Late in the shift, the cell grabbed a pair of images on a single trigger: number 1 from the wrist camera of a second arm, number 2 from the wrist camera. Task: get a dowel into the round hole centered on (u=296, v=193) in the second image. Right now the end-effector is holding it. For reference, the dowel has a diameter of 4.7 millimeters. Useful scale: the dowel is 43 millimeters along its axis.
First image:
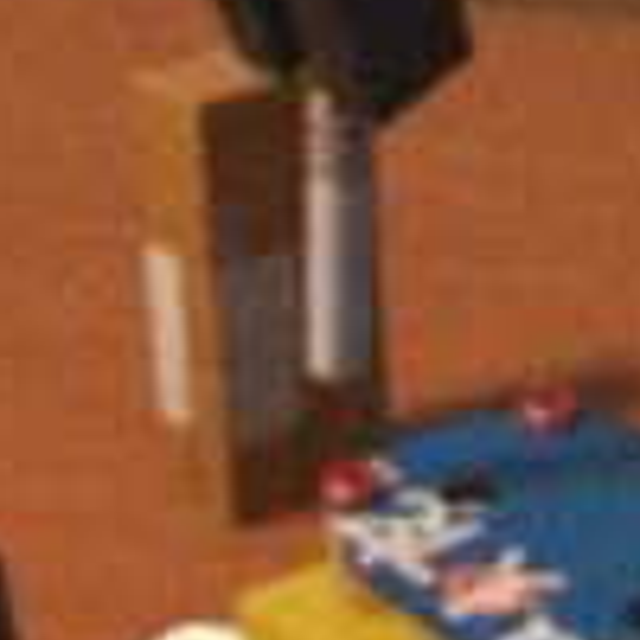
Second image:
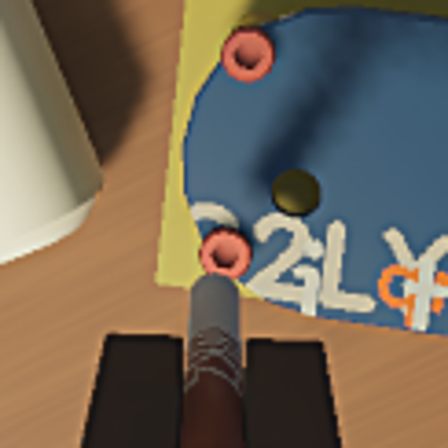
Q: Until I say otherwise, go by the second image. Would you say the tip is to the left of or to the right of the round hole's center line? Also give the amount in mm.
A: Left, 4.7 mm
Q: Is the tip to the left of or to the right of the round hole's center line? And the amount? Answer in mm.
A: Left, 4.7 mm
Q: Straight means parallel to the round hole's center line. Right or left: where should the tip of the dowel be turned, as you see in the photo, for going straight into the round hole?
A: right
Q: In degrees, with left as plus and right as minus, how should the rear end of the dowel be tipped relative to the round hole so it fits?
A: +5°
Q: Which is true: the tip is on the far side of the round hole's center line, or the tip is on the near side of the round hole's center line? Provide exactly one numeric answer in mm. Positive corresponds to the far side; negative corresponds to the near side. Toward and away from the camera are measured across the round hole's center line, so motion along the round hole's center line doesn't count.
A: 8.4
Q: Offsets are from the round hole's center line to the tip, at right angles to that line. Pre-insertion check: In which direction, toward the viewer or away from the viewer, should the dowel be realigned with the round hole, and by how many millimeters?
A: Toward the viewer, 8.4 mm
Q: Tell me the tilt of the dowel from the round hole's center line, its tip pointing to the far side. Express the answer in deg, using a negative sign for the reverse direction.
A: 2
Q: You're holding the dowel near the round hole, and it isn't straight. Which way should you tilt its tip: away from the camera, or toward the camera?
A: toward
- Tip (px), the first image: (339, 364)
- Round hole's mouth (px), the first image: (469, 495)
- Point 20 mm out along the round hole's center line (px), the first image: (459, 264)
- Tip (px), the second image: (215, 296)
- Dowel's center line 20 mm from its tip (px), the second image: (213, 370)
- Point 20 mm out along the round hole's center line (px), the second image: (282, 252)
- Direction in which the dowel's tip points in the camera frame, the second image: [0.07, -0.17, 0.98]
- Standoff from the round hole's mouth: 11.9 mm
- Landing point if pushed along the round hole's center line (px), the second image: (227, 259)
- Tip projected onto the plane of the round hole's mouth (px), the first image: (348, 498)
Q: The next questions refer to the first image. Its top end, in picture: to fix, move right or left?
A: left
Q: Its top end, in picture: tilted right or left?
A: right
